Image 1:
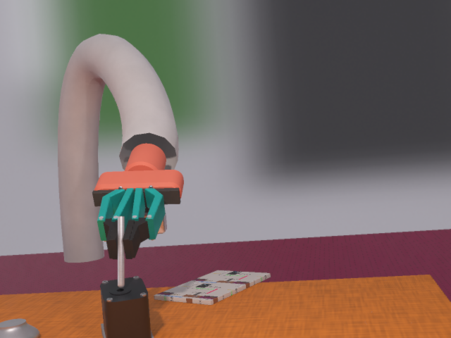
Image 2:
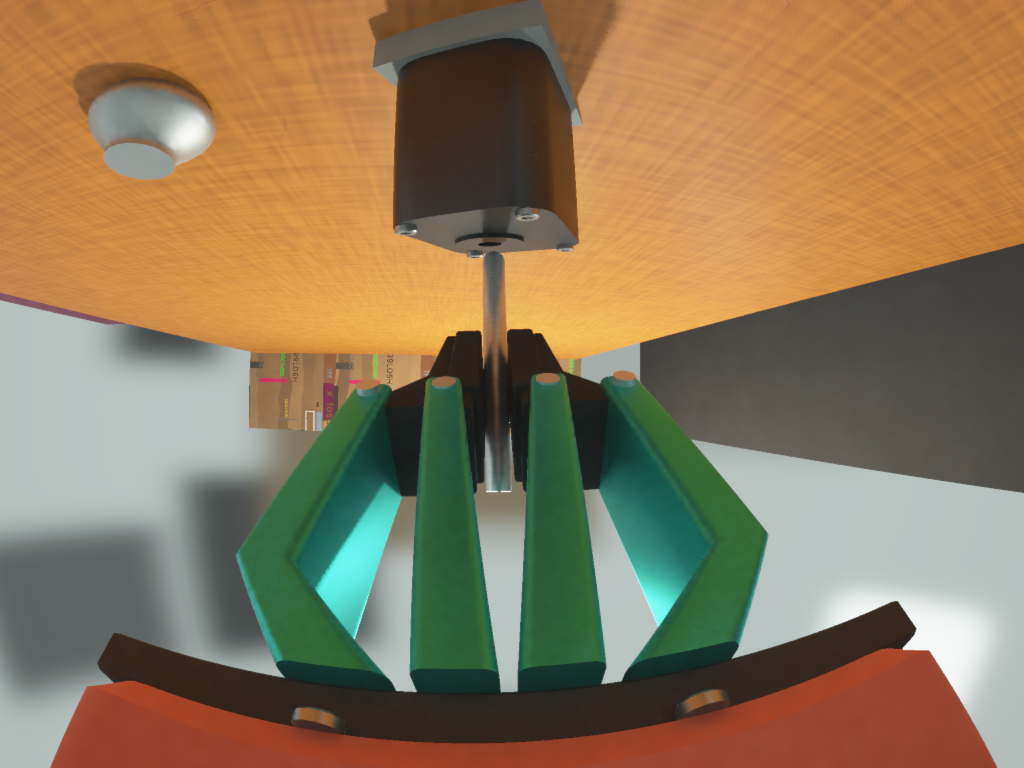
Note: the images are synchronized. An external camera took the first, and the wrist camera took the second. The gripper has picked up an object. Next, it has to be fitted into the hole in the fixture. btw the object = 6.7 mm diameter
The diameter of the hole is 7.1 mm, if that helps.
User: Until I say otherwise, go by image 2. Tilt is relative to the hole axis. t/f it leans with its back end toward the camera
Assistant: true

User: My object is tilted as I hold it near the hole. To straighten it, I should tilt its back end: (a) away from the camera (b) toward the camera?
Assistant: a

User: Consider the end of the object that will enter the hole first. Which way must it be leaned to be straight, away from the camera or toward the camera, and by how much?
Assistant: Toward the camera, 22°

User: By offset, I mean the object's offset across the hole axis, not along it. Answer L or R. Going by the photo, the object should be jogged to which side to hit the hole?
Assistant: L

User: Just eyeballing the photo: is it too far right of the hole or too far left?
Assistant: It's too far right.

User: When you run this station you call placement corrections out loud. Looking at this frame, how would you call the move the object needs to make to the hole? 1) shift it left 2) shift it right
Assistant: 1
